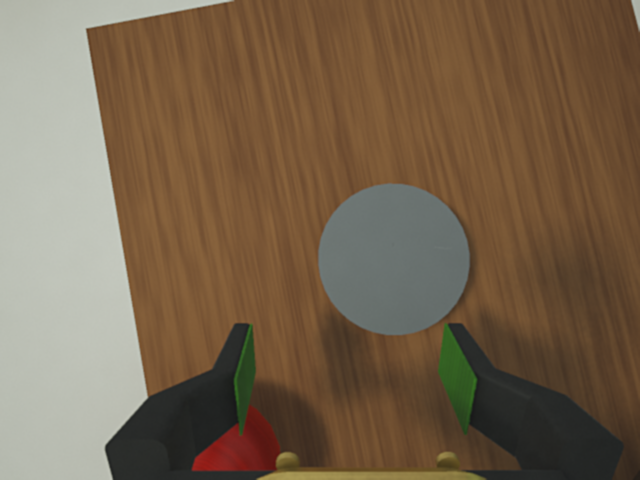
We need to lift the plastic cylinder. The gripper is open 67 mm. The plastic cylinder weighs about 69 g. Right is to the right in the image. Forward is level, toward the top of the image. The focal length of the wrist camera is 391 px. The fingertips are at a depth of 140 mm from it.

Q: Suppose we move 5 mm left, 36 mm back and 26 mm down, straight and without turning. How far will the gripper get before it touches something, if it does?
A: About 26 mm

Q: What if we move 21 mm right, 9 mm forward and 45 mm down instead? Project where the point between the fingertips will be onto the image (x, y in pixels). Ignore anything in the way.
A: [384, 309]

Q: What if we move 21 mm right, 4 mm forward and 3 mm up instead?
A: [406, 338]

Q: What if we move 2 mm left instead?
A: [342, 348]
